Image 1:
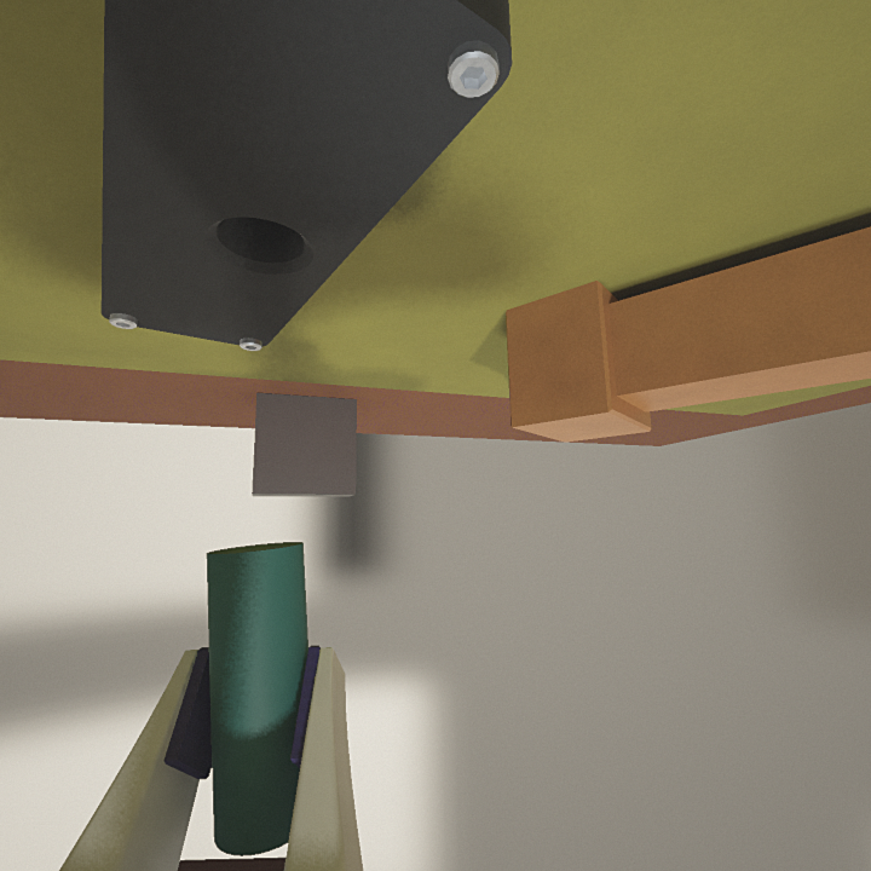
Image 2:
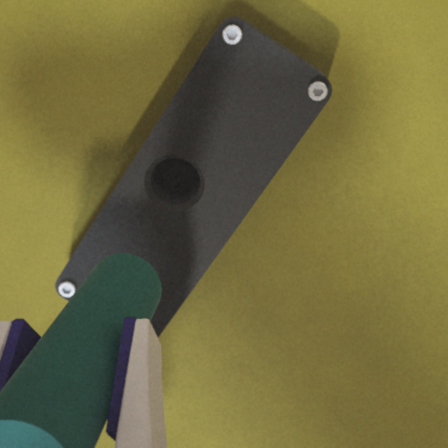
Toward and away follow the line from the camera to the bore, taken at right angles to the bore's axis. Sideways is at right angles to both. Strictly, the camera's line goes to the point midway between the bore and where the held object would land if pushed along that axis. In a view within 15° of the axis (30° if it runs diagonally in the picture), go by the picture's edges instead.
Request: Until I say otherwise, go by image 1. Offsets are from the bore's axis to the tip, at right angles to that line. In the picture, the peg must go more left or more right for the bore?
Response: More left
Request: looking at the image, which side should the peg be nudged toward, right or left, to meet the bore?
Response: left
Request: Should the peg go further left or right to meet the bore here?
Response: left
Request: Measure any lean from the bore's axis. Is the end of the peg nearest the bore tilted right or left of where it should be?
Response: left
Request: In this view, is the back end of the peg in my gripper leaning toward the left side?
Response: No
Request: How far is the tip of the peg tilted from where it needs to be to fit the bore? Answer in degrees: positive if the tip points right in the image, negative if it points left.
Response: -5°
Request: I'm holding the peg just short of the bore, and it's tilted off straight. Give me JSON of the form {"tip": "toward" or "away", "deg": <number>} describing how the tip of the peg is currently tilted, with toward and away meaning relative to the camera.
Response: {"tip": "toward", "deg": 2}
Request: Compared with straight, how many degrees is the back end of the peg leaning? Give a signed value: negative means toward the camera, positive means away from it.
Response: +2°
